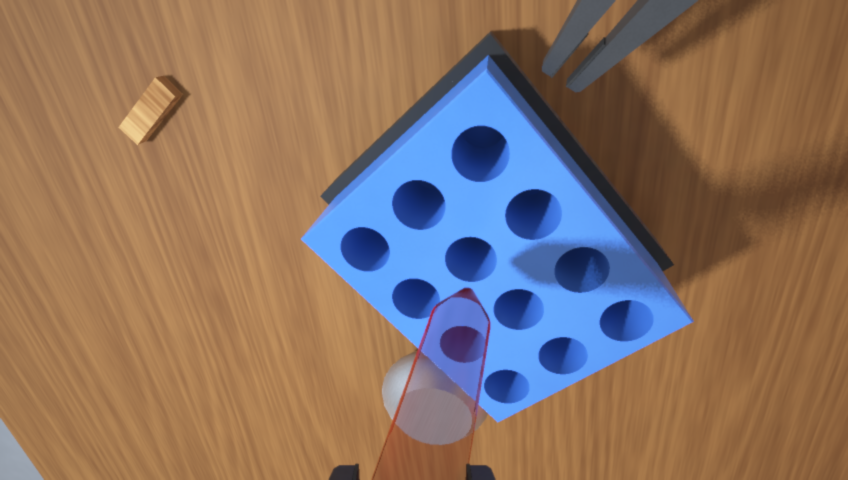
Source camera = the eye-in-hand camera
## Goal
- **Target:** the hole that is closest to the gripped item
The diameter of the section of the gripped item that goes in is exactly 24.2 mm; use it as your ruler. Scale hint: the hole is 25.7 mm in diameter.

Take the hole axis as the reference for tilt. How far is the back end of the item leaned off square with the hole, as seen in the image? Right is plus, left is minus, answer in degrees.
-5°
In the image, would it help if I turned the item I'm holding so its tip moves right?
No
